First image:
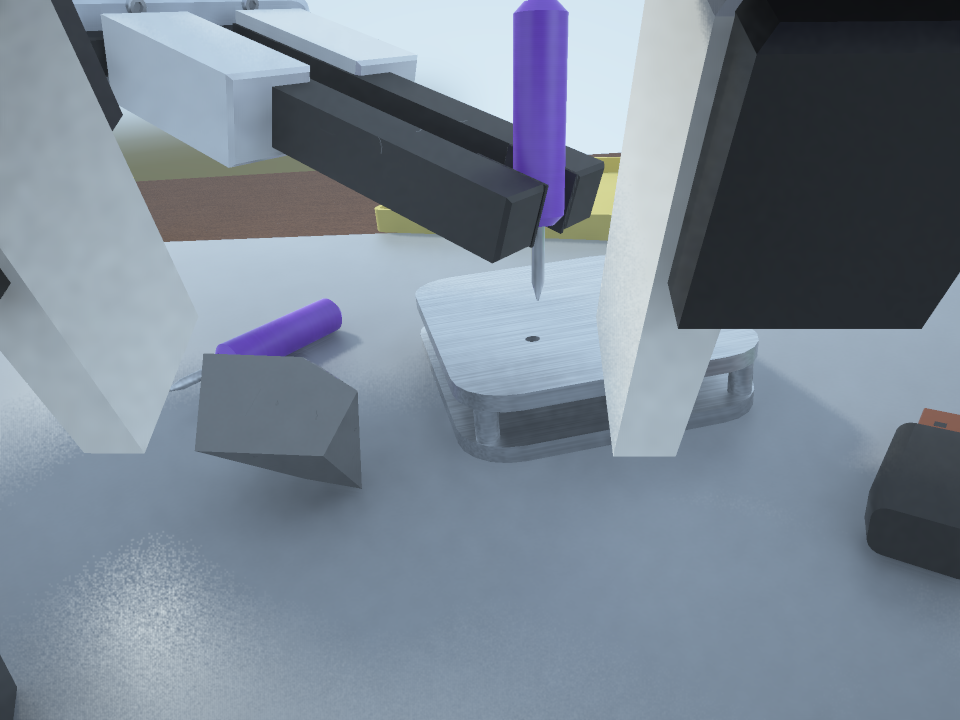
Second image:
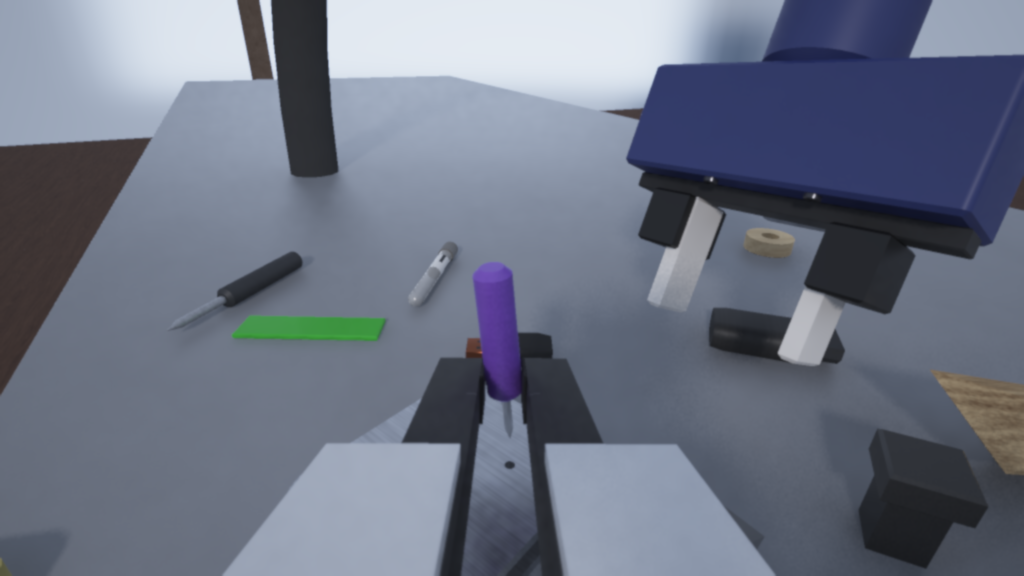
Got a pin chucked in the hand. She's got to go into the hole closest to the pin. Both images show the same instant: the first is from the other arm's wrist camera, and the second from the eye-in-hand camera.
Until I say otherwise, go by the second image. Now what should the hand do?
Tilt the pin's back end 6 deg to the right, pivoting on its tip. Shift the pin 1.9 mm toward the viewer. Then slide it straight in.
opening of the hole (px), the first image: (532, 338)
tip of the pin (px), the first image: (537, 300)
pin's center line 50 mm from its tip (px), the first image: (540, 49)
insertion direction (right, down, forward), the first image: [0.09, 0.90, 0.42]
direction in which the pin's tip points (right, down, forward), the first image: [0.02, 0.93, 0.36]
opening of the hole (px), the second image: (509, 465)
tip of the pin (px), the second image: (510, 437)
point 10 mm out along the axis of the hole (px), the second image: (510, 441)
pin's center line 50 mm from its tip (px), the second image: (494, 294)
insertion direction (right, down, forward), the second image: [-0.02, 0.89, 0.45]
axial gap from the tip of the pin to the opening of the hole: 9.4 mm
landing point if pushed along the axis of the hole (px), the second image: (509, 460)
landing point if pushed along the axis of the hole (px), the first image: (539, 340)
